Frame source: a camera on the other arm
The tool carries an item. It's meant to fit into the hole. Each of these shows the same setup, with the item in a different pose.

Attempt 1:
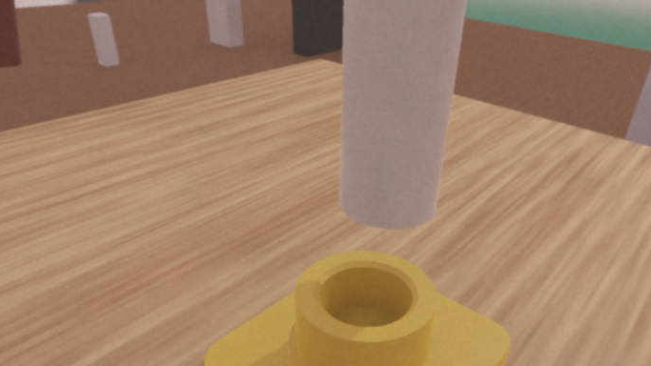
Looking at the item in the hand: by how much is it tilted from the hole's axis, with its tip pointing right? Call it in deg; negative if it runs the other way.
0
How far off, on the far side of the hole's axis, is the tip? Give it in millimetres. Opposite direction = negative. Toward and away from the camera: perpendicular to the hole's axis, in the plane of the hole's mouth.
4.9
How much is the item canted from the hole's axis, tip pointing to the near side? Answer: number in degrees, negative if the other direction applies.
0
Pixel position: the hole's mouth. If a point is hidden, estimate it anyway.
(366, 290)

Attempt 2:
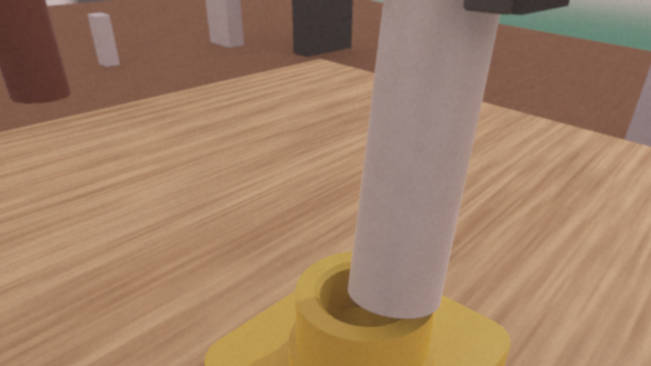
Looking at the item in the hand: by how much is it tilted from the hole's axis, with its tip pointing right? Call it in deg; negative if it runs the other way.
-3
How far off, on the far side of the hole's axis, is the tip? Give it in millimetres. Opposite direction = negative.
-2.9
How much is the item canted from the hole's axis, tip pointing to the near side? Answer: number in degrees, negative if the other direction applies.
11
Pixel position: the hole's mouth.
(366, 290)

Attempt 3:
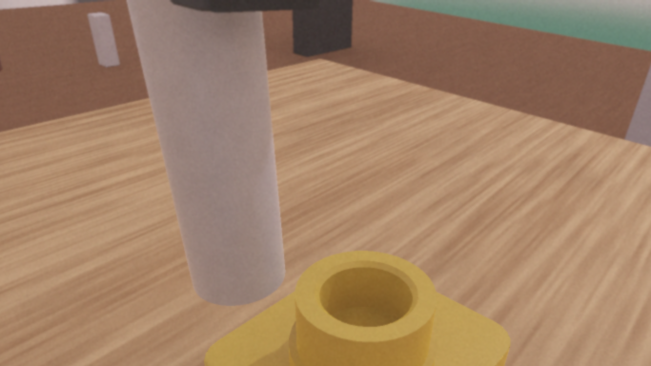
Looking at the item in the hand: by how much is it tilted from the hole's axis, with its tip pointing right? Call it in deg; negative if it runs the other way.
2
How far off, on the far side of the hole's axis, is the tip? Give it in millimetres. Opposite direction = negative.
7.2
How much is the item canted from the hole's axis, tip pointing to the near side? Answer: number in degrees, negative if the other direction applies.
-1
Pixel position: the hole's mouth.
(366, 290)
